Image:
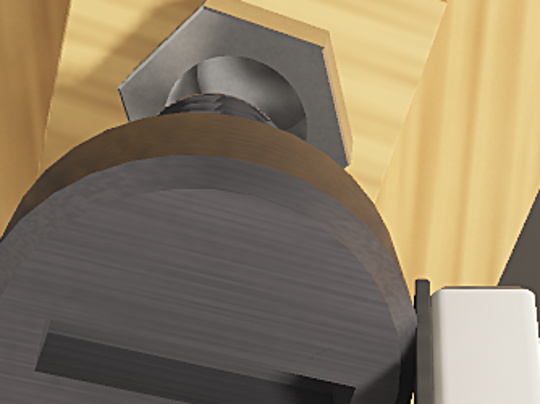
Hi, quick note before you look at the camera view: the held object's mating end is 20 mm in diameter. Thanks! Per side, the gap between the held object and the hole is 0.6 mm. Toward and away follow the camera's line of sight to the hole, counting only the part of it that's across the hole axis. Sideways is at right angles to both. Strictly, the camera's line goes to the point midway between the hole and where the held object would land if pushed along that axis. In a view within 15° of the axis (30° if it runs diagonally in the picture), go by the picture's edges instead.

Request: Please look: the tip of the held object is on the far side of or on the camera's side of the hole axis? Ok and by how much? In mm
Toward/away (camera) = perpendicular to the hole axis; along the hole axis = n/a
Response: 1.2 mm to the camera's side

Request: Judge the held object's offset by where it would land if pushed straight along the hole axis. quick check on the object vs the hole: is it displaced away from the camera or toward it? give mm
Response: toward the camera, 1.2 mm
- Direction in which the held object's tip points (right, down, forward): [-0.13, -0.46, 0.88]
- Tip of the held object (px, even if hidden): [213, 163]
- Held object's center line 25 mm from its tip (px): [208, 240]

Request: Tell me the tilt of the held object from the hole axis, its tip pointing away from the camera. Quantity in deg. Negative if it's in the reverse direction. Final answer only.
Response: 4

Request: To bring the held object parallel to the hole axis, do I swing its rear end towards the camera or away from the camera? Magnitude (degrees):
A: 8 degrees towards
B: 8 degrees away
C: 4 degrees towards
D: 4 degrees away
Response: D
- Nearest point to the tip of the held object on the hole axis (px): [215, 173]
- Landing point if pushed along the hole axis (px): [234, 118]
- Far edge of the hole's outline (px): [208, 186]
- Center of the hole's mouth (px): [235, 127]

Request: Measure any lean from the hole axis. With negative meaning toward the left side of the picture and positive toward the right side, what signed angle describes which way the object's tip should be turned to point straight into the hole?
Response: +7°

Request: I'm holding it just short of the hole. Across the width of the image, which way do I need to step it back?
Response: To the right.

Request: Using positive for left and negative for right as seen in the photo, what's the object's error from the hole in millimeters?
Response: +0.7 mm
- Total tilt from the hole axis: 8 degrees
